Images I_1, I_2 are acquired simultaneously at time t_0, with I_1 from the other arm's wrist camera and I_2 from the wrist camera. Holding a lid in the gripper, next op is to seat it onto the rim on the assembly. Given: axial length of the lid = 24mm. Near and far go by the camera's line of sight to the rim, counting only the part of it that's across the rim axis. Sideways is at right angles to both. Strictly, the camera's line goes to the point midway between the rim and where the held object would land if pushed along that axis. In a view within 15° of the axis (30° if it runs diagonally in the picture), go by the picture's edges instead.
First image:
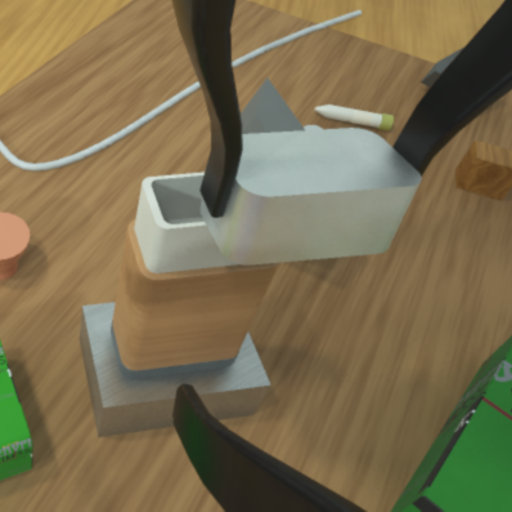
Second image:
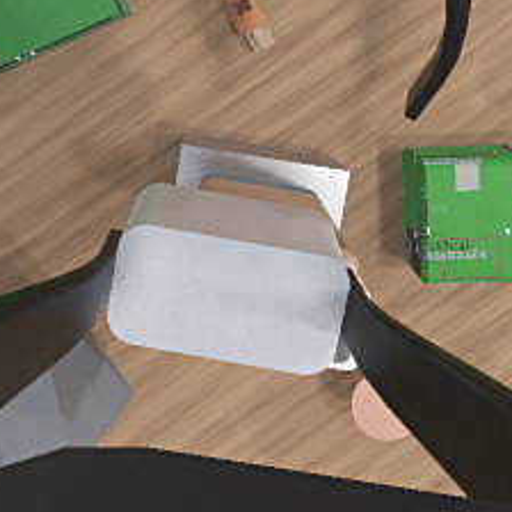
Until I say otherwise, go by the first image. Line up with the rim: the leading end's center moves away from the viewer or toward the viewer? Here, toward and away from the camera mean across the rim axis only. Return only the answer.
Away
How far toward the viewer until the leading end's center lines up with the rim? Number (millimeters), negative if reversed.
-3.8
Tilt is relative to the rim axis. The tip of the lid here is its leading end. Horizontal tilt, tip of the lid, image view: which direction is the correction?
Left
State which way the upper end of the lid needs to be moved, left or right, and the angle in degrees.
Right, 3 degrees
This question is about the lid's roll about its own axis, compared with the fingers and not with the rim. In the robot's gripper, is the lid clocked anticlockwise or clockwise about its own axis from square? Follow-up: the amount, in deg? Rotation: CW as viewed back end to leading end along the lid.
0°
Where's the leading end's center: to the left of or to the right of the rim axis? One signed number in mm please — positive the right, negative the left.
23.3
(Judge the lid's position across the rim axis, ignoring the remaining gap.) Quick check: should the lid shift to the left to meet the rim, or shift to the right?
It should shift to the left.
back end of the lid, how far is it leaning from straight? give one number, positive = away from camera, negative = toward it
+7°
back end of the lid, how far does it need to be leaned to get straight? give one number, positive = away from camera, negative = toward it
-7°
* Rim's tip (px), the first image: (216, 196)
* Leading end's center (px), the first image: (291, 226)
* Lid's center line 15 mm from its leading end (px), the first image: (305, 186)
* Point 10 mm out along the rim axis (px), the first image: (223, 173)
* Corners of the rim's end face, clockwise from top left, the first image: (140, 177), (269, 166), (297, 215), (158, 229)
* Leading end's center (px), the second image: (229, 247)
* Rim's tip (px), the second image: (281, 317)
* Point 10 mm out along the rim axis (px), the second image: (286, 336)
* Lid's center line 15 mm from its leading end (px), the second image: (228, 278)
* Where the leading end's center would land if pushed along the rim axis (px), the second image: (229, 244)
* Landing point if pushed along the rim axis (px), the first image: (289, 231)
